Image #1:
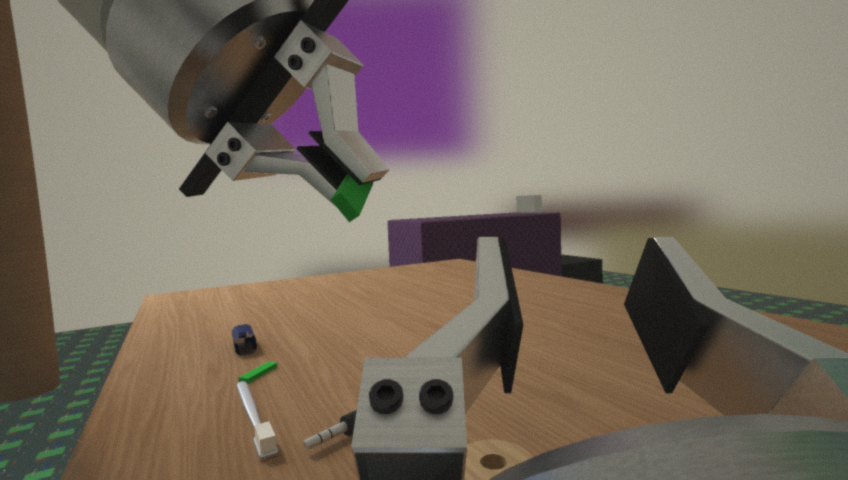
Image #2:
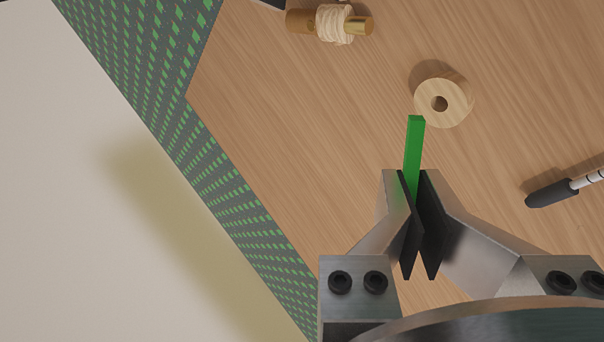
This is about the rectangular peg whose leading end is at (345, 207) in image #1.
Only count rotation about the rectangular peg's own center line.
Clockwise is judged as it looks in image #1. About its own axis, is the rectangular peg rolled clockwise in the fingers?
yes
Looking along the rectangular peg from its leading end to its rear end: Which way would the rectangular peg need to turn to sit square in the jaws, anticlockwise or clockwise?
anticlockwise
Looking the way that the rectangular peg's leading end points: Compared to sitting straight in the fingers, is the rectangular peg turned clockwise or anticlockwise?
anticlockwise
